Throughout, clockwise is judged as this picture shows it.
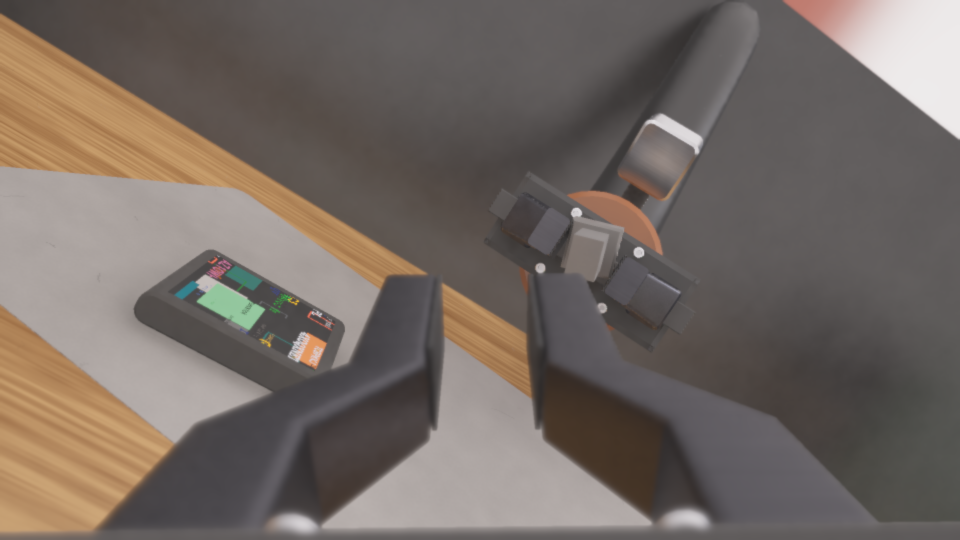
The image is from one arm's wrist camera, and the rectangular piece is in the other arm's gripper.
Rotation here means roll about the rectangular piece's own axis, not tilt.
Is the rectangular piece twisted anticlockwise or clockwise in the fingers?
anticlockwise
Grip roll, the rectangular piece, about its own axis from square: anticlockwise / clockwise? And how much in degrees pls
anticlockwise, 18°
